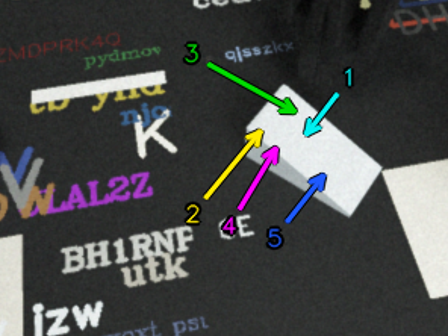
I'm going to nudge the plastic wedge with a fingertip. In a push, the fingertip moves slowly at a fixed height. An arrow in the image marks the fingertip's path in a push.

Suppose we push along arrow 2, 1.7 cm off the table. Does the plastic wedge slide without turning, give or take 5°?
No.
